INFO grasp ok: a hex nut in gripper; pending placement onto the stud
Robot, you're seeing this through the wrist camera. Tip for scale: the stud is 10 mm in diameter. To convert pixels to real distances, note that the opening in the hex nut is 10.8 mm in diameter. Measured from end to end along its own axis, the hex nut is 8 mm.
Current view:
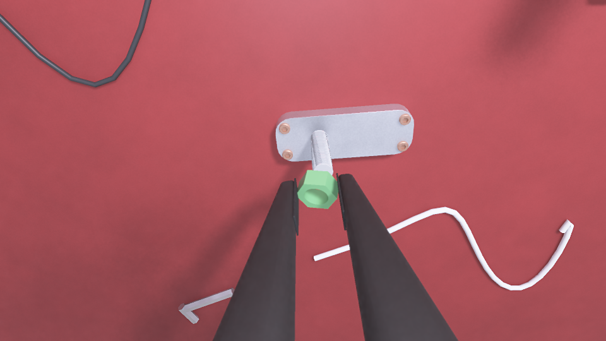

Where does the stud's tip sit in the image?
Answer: (323,172)
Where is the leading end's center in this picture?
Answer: (319,182)
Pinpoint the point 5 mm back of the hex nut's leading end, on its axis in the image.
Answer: (317,190)
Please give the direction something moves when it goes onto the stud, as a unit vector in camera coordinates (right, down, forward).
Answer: [-0.01, -0.54, 0.84]
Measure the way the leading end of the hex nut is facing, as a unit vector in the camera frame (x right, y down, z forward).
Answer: [0.20, -0.72, 0.66]
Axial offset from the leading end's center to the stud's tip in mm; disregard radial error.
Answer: 9.0 mm
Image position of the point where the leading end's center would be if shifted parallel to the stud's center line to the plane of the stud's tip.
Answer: (318,171)
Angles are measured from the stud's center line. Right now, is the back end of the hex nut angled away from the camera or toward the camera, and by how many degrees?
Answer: Away from the camera, 14 degrees
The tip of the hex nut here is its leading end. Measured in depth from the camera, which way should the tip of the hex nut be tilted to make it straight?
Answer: Away from the camera
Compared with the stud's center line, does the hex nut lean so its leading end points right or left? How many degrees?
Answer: Right, 14 degrees
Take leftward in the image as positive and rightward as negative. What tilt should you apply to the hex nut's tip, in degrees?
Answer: 14°
